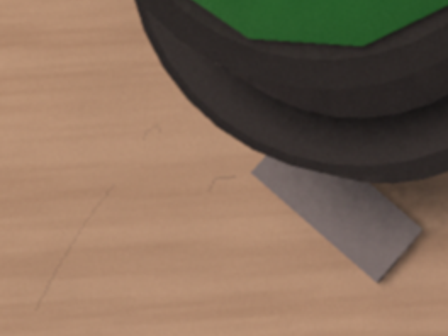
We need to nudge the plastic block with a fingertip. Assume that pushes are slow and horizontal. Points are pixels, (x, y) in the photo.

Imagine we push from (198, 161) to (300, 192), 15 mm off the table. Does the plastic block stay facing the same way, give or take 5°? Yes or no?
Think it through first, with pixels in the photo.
In the photo, it goes mostly right.
The center of mass is at (339, 205).
The push's line passes through the center of mass.
Pushing right, through the center of mass, slides it with almost no turn.
Answer: Yes
